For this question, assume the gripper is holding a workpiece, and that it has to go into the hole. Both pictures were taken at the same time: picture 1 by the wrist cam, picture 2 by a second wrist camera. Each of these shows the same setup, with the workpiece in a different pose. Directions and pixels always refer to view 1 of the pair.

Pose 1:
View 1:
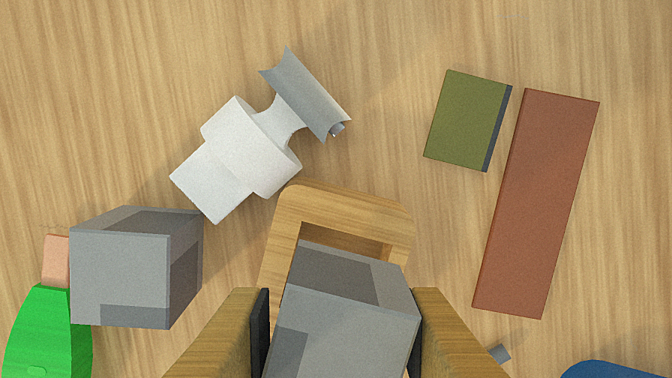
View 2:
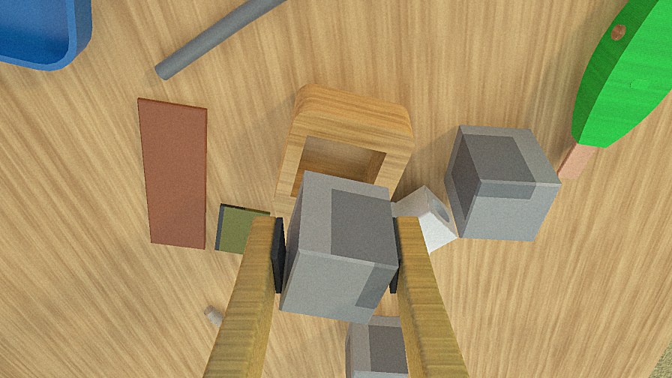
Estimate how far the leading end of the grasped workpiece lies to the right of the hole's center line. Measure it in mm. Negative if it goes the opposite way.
0.3
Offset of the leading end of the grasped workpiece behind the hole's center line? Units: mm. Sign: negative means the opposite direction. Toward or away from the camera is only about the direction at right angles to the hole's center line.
-0.1
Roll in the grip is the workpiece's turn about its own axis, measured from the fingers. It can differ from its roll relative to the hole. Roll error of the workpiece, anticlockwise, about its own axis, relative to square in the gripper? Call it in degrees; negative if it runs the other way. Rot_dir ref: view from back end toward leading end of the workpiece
-15
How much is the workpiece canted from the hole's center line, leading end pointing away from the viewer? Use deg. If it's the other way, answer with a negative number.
0
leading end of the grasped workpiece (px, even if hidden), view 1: [336, 298]
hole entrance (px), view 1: [335, 276]

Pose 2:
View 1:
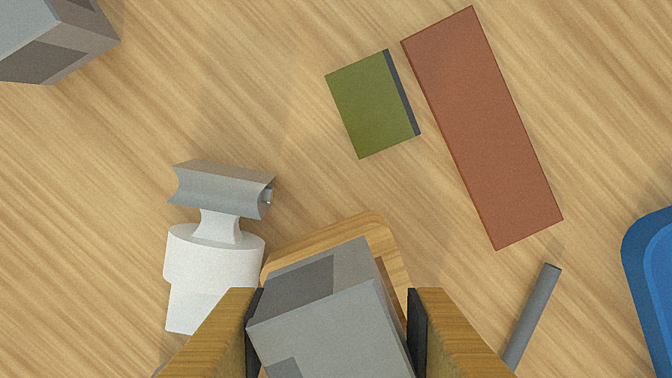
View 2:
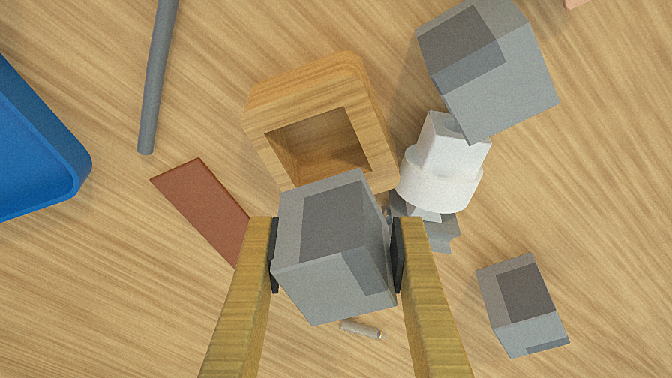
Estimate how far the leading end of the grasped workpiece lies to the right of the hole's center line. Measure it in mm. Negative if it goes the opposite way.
-5.5
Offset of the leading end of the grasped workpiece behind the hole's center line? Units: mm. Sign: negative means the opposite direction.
-13.0
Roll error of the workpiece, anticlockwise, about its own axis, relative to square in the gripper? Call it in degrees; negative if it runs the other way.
22
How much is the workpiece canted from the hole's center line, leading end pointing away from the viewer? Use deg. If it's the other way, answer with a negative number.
0
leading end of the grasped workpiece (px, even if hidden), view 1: [335, 298]
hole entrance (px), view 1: [354, 314]

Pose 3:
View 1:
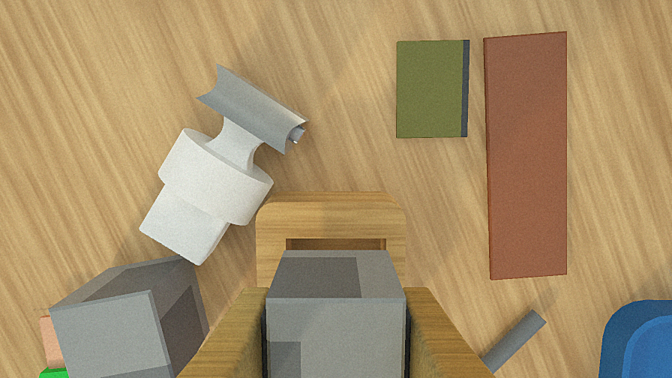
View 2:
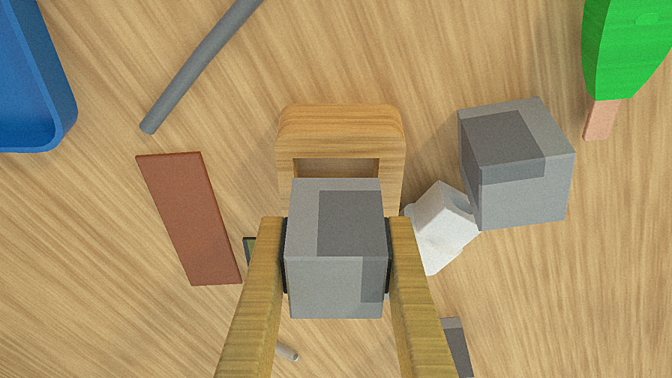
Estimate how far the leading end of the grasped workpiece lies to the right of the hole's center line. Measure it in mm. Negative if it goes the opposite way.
0.0
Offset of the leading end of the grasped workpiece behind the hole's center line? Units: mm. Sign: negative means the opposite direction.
0.0
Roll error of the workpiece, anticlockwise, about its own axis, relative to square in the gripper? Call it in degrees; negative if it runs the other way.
0
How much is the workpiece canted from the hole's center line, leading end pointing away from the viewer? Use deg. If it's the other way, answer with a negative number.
0
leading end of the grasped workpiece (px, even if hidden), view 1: [336, 298]
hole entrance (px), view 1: [336, 286]

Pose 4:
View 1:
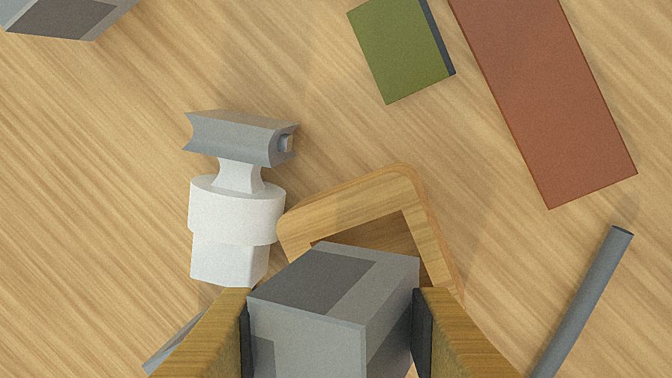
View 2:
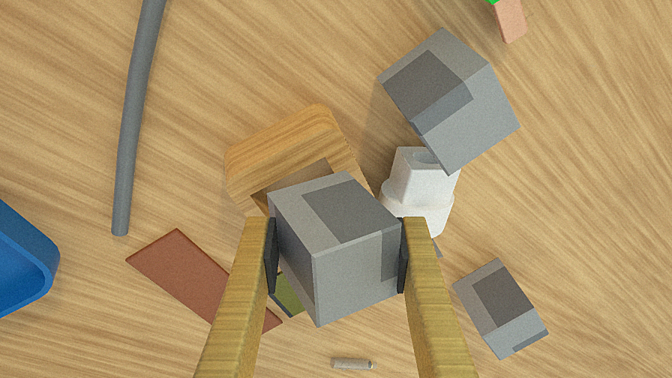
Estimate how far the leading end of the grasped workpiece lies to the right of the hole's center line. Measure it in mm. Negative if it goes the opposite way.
1.4
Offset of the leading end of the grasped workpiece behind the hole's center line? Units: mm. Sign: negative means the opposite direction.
2.7
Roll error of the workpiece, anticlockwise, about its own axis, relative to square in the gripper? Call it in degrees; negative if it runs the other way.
2
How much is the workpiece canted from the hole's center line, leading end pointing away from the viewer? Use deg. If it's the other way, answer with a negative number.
-8
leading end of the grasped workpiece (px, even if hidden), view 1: [369, 295]
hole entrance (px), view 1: [373, 272]

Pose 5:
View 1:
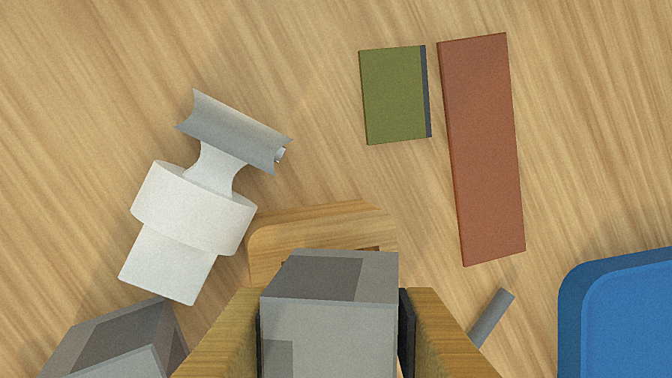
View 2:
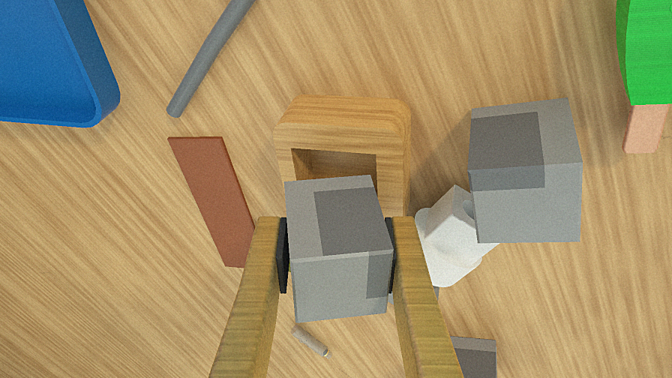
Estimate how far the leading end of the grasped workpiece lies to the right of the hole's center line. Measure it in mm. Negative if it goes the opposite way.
0.9
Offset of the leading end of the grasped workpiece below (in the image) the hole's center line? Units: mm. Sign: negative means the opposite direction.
-4.4
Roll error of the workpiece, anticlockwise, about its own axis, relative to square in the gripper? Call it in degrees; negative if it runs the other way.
0
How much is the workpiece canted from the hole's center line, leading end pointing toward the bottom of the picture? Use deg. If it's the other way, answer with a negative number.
-1
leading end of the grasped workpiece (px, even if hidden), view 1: [346, 297]
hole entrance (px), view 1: [335, 300]
